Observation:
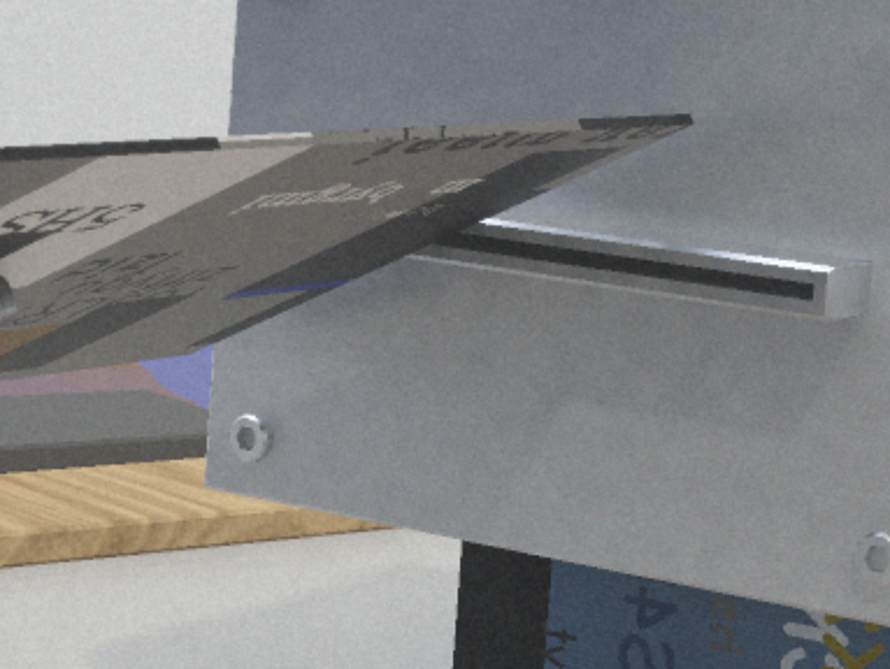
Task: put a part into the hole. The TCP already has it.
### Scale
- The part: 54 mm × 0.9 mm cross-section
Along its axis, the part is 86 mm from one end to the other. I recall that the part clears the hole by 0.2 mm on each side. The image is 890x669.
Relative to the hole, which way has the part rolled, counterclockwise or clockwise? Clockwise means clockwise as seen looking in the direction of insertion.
counterclockwise
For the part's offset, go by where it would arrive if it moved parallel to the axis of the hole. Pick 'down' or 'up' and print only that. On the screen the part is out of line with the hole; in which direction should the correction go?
down
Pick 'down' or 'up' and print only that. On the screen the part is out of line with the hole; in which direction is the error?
up
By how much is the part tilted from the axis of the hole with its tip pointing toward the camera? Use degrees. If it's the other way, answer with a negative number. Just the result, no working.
0.2
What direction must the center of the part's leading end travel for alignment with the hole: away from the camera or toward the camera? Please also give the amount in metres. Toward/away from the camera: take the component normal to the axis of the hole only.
toward, 0.0081 m
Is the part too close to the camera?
No.
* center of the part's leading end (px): (429,239)
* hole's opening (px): (515,248)
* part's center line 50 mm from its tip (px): (30,280)
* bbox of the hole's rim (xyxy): [255, 203, 802, 299]
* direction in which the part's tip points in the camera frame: [0.52, -0.02, 0.85]
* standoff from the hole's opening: 0.0002 m
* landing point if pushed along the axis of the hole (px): (431,239)
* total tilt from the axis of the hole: 0.3 degrees
